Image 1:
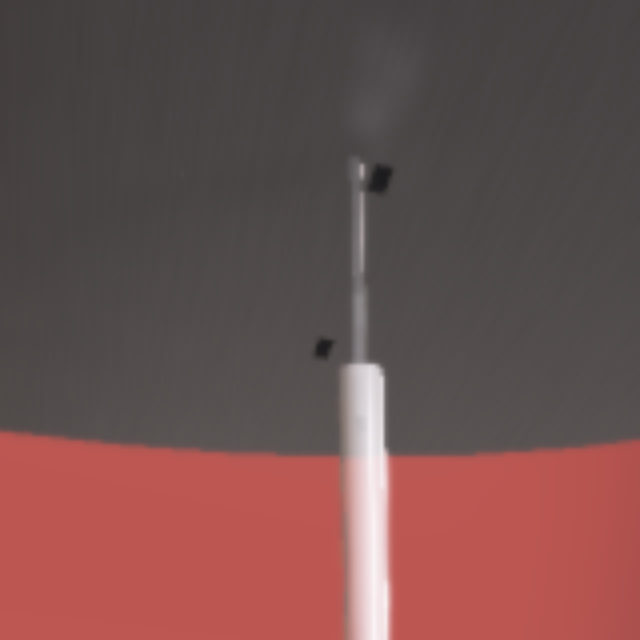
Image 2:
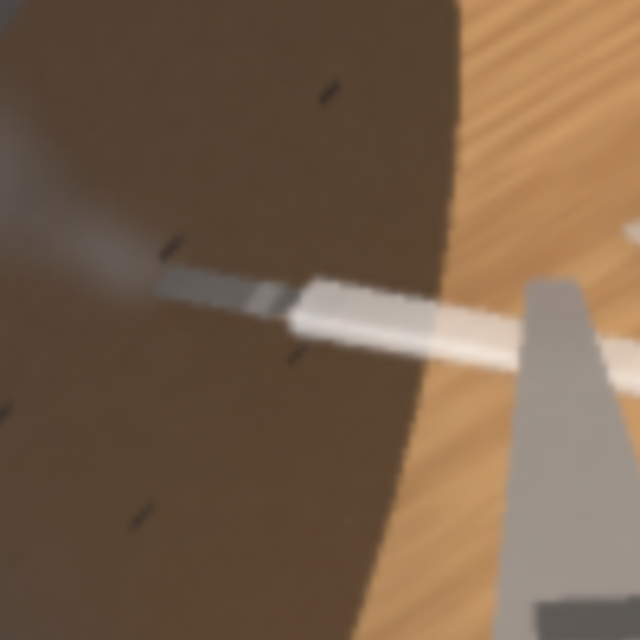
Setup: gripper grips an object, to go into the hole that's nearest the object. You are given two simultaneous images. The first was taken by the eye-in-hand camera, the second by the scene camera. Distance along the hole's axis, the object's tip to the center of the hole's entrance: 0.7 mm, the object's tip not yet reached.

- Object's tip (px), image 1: (356, 167)
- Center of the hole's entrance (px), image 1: (380, 179)
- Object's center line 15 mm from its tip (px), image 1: (361, 391)
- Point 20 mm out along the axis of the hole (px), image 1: (338, 467)
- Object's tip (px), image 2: (163, 279)
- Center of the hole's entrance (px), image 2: (171, 248)
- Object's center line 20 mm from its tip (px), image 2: (363, 317)
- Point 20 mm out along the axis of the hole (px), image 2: (368, 317)
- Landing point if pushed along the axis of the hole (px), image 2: (156, 277)
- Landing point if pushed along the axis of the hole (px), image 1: (358, 157)
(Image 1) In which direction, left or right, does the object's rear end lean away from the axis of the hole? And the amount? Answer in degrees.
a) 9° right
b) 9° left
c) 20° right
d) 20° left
a
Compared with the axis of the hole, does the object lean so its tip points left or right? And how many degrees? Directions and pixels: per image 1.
Left, 9°
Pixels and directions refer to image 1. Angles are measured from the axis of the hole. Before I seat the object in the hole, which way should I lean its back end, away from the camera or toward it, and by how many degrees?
Toward the camera, by 2 degrees.
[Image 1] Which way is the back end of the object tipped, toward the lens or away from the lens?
Away from the lens
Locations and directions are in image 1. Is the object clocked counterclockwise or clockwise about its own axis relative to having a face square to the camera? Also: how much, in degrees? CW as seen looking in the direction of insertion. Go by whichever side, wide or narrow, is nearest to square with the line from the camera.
Hard to tell from this view: somewhere between 4° clockwise and 26° counterclockwise. A closer look or another angle would help.
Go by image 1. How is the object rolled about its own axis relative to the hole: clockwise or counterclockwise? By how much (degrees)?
Hard to tell from this view: probably between 8° clockwise and 23° counterclockwise. I'd look again from closer, or from another side.
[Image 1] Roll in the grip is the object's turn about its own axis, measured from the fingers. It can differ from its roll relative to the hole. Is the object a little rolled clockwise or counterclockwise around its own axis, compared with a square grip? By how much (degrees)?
Unclear from this view: probably between 6° clockwise and 25° counterclockwise. A closer look or another angle would help.
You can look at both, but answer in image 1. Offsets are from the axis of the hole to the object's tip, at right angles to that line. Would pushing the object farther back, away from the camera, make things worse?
No
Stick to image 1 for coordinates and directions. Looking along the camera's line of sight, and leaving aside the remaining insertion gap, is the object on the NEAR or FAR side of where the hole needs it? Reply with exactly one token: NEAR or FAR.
NEAR
